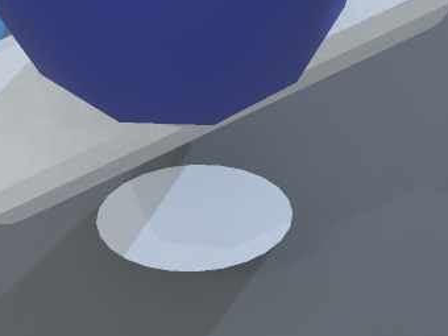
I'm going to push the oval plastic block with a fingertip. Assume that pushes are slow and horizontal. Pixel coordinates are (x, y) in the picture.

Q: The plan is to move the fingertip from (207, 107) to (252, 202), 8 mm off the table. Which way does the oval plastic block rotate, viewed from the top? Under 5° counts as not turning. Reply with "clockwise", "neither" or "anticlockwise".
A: clockwise

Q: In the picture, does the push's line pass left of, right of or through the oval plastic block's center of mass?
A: Right of it
